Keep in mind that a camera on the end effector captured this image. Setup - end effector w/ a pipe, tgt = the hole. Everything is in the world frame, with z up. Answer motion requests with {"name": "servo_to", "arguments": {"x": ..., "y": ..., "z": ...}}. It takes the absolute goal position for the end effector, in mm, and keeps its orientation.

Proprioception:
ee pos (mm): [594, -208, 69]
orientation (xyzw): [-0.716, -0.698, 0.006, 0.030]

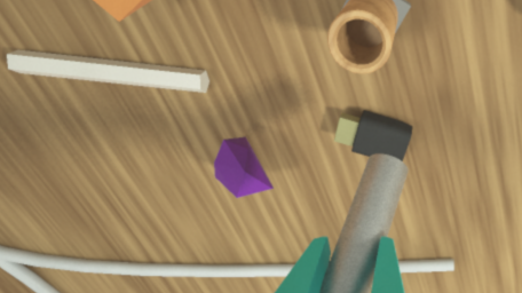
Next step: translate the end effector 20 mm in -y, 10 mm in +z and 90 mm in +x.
{"name": "servo_to", "arguments": {"x": 684, "y": -228, "z": 79}}
